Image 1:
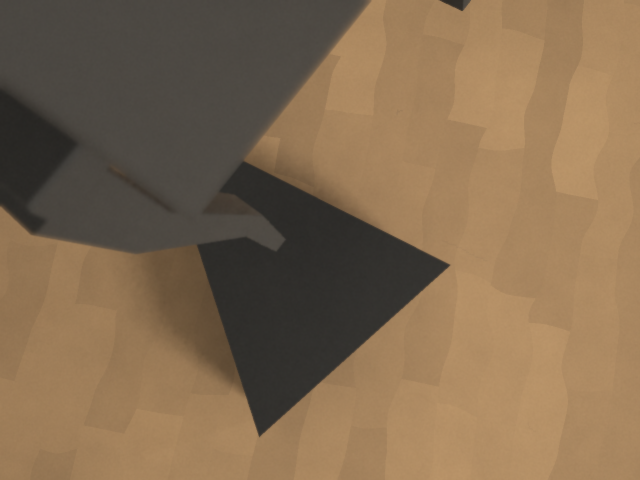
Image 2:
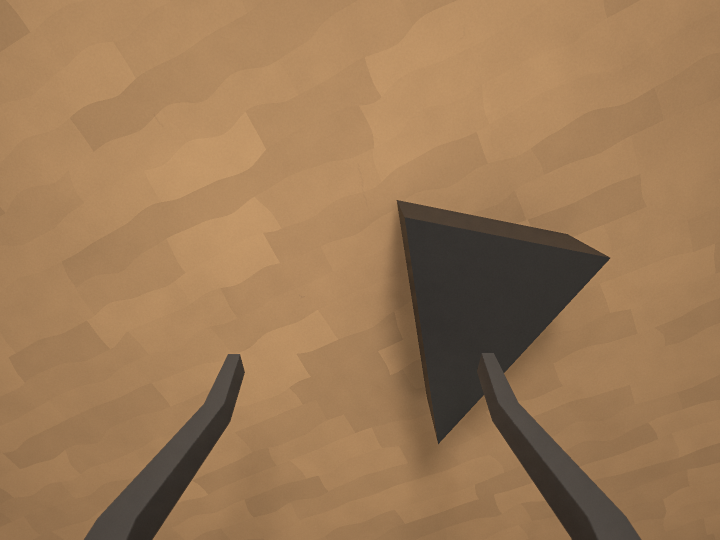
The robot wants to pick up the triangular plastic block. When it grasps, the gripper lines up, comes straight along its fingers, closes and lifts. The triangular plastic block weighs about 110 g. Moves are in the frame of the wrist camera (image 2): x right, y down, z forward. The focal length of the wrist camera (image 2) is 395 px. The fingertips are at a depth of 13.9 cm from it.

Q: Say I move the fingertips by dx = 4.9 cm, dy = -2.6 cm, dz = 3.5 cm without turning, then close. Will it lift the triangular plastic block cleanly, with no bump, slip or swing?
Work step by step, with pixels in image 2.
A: Open fingertips: (378, 286) and (567, 285)
Their height above the table: 0.9 cm
Way in: clear.
The fingers overlap it by 2.5 cm from their tips.
Width at the pads: 5.8 cm
Once gripped, the pads press on it about 20° from head-on.
Weight: about 110 g
Center of mass: (471, 299)
The pads can hold that.
Answer: Yes

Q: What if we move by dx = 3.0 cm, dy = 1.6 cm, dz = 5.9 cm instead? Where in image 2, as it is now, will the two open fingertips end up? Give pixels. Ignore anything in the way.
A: (337, 367) and (504, 367)

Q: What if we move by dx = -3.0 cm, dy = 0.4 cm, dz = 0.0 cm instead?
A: (155, 375) and (392, 374)
